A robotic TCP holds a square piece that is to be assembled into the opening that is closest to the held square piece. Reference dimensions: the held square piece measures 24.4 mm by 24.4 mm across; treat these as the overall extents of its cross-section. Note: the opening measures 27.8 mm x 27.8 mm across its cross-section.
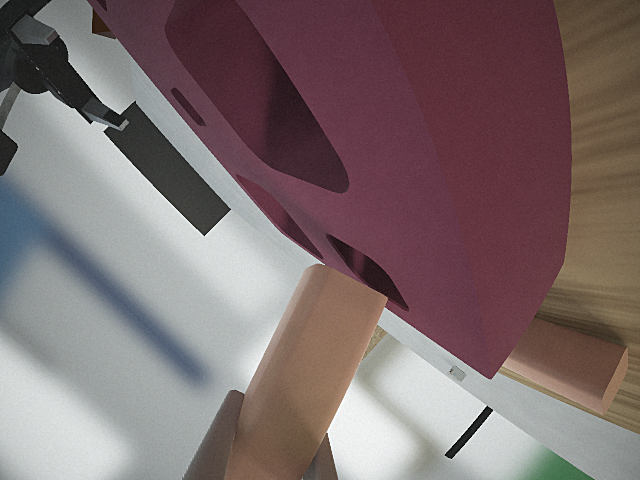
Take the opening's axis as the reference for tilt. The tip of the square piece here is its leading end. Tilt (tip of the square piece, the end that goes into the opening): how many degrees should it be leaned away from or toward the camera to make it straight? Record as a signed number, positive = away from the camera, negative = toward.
-4°

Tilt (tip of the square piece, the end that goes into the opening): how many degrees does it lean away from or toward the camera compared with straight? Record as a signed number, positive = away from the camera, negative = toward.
4°

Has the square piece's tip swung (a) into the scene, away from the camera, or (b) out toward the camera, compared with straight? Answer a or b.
a

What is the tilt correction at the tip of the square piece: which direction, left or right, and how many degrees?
Right, 18°

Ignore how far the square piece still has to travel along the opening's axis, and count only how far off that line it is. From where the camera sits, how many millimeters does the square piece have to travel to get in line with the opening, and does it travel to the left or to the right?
3.1 mm, to the right

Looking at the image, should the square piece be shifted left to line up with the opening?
No

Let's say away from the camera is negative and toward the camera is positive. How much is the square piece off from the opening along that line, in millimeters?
-3.6 mm

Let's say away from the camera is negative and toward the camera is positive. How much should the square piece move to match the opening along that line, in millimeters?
+3.6 mm

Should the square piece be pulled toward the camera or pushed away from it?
pulled
